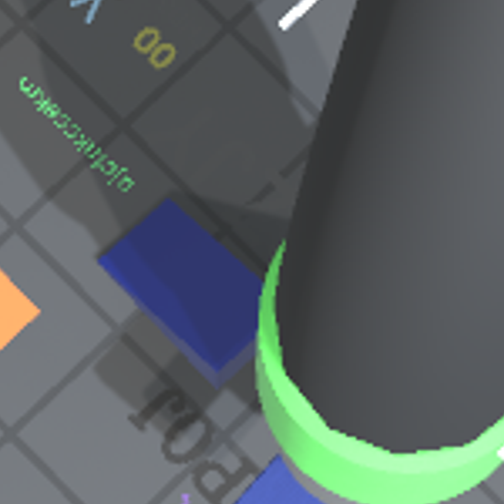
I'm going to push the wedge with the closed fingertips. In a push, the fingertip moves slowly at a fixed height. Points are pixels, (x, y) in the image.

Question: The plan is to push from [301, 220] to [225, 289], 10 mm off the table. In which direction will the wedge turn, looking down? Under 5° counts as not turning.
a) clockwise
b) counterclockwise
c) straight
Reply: c
